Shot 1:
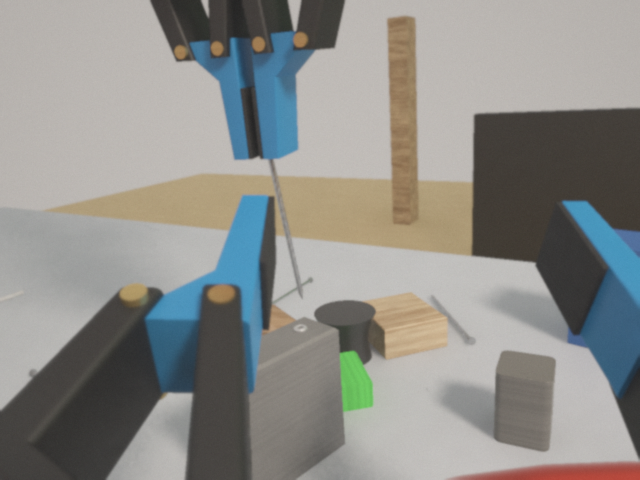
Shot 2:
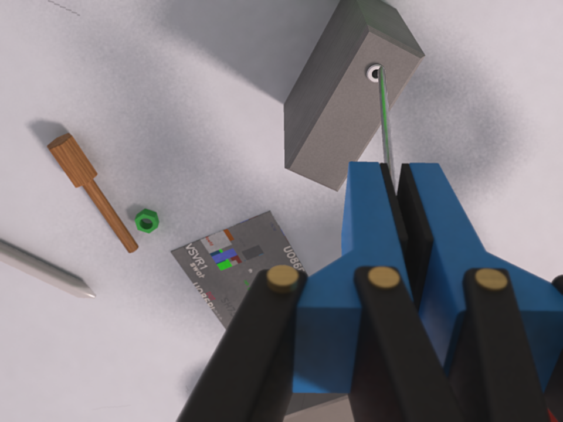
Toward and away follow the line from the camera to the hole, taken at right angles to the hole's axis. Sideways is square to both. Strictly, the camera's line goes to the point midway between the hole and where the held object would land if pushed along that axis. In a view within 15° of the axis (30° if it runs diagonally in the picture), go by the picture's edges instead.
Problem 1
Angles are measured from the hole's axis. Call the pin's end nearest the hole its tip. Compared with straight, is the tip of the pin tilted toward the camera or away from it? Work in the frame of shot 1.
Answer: The tip is tilted 4° away from the camera.

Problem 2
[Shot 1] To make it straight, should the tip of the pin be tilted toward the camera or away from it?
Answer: The tip should be tilted 4° toward the camera.

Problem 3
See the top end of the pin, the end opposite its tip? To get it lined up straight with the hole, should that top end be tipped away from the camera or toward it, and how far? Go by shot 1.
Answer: Away from the camera, 4 degrees.

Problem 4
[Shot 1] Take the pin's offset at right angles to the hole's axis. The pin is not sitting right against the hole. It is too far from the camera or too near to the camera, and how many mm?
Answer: Too far from the camera, by 5.7 mm.

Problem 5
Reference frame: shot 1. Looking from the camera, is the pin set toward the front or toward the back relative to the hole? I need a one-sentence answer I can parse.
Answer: It is set toward the back.

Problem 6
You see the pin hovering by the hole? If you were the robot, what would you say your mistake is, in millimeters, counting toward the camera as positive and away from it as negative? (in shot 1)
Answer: -5.7 mm

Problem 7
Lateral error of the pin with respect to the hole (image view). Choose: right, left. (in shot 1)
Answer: Right

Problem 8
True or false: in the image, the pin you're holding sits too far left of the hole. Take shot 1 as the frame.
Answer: False

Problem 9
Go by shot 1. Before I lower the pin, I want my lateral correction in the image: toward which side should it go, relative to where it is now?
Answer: The left.

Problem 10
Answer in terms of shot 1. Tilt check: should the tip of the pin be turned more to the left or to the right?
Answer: left
